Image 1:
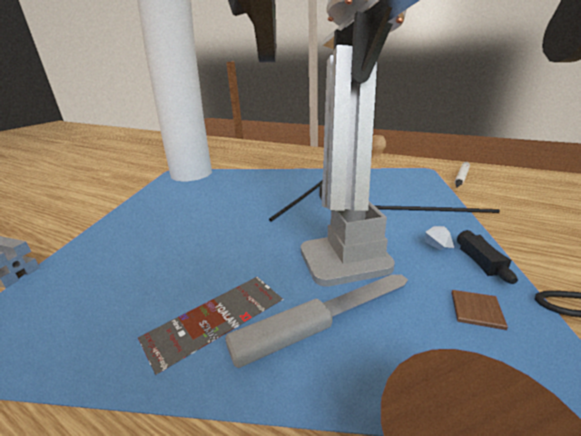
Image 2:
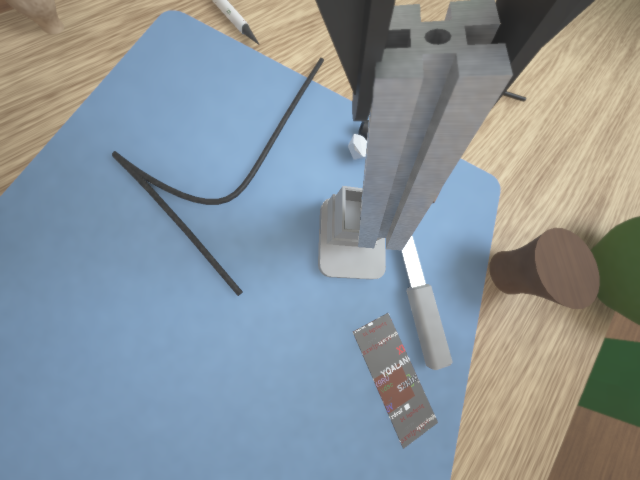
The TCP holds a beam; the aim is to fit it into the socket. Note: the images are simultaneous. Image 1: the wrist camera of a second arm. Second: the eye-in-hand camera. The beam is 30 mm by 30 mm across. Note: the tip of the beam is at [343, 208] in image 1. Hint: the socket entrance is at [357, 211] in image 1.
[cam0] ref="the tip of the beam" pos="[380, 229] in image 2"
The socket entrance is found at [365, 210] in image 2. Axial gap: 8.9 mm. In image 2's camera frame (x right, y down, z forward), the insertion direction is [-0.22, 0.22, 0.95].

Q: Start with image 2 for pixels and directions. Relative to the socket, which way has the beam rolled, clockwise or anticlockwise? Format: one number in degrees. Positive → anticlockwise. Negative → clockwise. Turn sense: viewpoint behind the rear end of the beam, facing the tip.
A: -6

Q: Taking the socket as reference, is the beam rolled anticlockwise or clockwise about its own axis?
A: Clockwise

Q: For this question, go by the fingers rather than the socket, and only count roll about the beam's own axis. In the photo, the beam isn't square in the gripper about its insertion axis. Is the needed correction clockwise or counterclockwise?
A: Counterclockwise

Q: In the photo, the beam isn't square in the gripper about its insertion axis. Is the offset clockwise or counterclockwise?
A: Clockwise

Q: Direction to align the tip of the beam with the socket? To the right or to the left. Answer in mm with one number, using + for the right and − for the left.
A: -7.3

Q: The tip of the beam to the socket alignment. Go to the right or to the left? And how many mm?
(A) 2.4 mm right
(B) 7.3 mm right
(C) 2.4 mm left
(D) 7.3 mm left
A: D

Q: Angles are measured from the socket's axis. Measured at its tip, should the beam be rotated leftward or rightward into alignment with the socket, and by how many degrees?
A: Leftward, 19°

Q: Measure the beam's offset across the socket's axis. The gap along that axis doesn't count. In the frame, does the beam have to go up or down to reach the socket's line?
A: It has to go up in the frame.

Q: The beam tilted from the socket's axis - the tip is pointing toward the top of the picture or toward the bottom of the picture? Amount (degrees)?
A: Down, 9°
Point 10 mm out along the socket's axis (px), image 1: [358, 200]
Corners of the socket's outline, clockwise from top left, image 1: [334, 206], [366, 201], [382, 216], [347, 221]
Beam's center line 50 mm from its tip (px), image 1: [346, 145]
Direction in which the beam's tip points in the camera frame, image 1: [-0.03, 0.99, 0.13]
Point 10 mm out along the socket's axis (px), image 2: [370, 205]
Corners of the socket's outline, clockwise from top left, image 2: [345, 189], [383, 194], [384, 231], [345, 228]
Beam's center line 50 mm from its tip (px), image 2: [392, 189]
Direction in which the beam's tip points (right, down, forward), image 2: [0.11, 0.37, 0.92]
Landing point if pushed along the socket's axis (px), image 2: [375, 232]
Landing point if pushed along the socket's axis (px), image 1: [343, 217]
